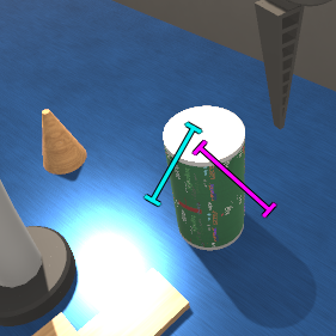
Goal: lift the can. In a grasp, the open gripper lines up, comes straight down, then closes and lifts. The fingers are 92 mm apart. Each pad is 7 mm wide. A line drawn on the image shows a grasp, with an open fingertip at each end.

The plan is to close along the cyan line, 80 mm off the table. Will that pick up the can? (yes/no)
no
